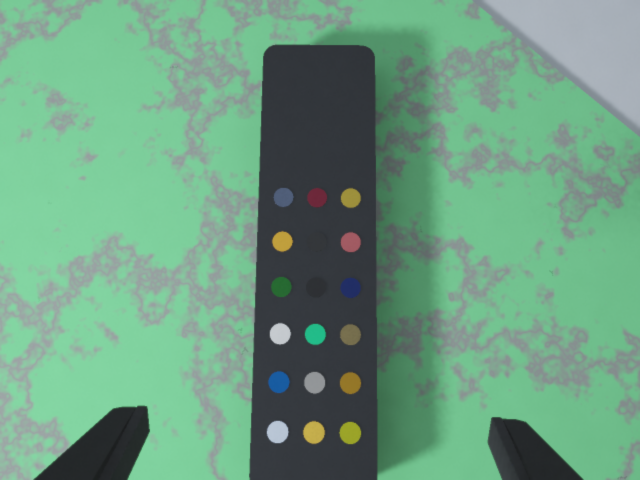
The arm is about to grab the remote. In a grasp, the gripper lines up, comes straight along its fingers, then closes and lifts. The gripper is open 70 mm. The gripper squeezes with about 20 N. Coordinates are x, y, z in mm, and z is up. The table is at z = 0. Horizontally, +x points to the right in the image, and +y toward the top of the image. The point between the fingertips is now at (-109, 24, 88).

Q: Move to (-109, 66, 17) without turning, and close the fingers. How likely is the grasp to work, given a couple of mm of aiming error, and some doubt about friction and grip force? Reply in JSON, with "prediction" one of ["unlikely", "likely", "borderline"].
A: {"prediction": "borderline"}
